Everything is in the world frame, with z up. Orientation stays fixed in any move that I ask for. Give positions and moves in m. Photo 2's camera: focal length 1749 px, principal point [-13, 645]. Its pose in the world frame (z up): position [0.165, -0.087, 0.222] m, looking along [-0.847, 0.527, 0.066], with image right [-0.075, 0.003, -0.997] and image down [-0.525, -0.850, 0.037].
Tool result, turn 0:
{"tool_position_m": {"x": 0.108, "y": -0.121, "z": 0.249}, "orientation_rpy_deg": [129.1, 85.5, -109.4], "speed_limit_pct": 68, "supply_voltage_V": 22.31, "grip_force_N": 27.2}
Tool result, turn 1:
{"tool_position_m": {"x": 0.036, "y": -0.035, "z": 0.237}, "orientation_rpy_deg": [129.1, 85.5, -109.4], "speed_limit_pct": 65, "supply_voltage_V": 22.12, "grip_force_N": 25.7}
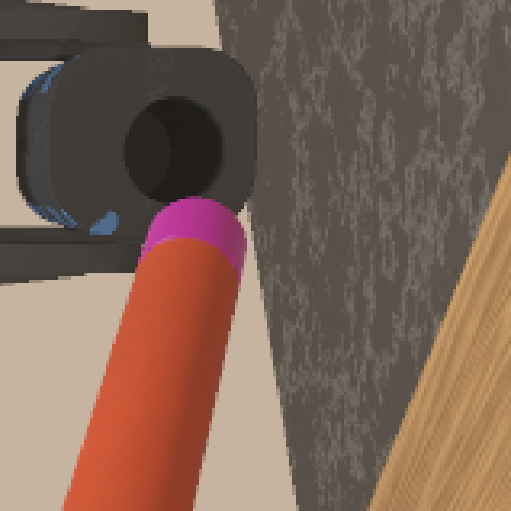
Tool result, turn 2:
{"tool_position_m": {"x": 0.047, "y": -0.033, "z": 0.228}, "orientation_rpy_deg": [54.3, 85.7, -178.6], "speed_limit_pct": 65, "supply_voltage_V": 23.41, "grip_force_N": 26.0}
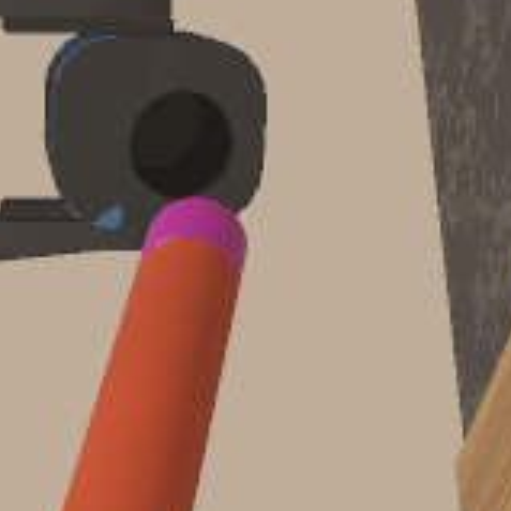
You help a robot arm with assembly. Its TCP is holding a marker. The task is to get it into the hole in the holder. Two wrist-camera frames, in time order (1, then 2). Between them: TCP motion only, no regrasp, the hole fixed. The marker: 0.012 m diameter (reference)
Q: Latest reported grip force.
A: 26.0 N
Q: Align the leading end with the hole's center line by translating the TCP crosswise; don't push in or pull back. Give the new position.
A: {"x": 0.055, "y": -0.027, "z": 0.229}
